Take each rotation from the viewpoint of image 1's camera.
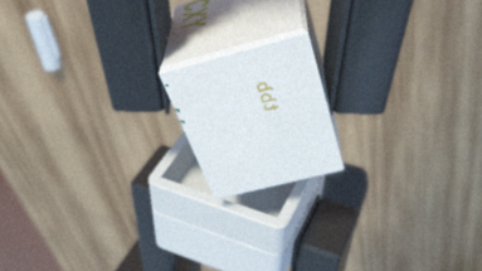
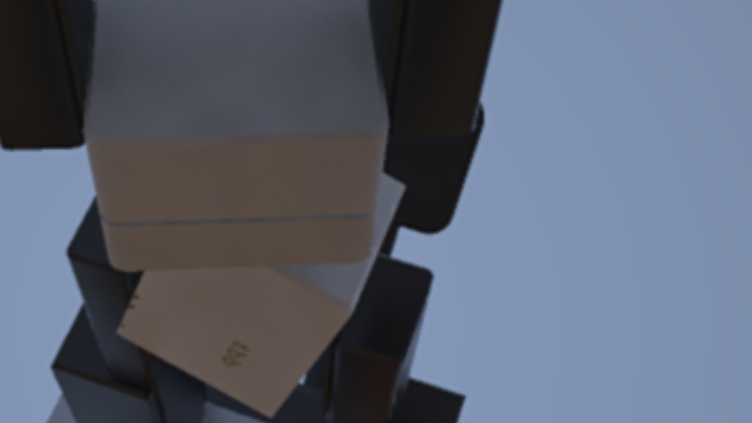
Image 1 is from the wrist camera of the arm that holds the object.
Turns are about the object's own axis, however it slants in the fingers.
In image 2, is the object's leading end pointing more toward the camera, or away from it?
toward
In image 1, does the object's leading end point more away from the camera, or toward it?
away
